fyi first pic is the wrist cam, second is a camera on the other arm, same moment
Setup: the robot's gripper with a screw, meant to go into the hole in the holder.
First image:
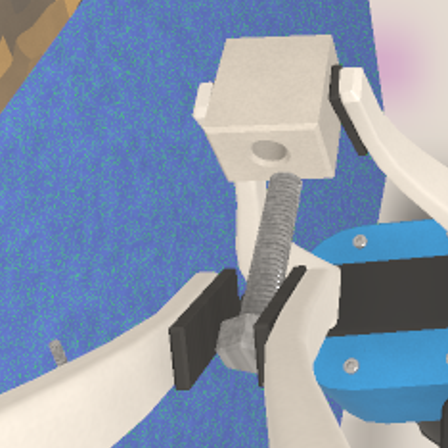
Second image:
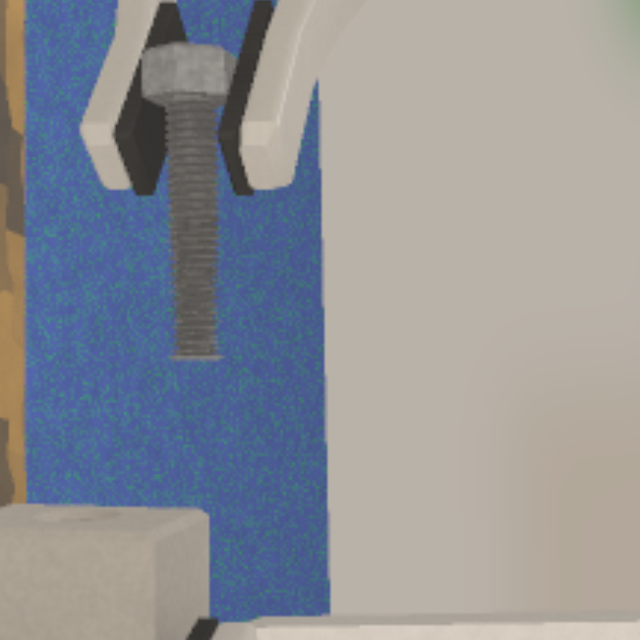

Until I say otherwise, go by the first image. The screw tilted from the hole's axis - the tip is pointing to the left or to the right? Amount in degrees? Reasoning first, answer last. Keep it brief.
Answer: Tip at (286, 180)
30 mm back along its center line: (254, 336)
If it were straight, that would be at (258, 336)
The difference has a component of 3.9 px to the left
At about 6.61 px/mm, that's 3.9 / 6.61 = 0.6 mm
Its back end leans asin(0.6 / 30) = 1° that way, so its tip points to the right
Answer: right, 1 degree
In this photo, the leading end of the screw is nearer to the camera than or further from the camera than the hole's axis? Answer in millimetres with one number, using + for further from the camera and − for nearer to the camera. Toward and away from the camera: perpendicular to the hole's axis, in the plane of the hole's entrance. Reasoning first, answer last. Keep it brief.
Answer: The first image: tip at (286, 180), hole at (268, 154)
The second image: tip at (196, 359), hole at (78, 515)
Let g be the gap along the axis, d the offset away from the first image's camera, and s the offset to the right in the first image
s ≈ 4.1 mm
In the first image it looks 4.2 mm out along the axis: 0.8 g + 0.6 d - 0.01 s = 4.2
In the second image it looks 17.1 mm out along the axis: 0.99 g - 0.11 d - 0.1 s = 17.1
Solving: g = 16.1 mm, d = -14.4 mm
Answer: -14.4
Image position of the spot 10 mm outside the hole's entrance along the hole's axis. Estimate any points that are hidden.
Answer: (260, 194)
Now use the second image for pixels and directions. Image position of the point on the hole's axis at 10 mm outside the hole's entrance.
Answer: (78, 419)
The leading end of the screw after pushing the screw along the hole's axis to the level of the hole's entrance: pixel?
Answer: (195, 502)
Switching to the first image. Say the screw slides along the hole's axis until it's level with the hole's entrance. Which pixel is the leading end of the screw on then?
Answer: (298, 113)
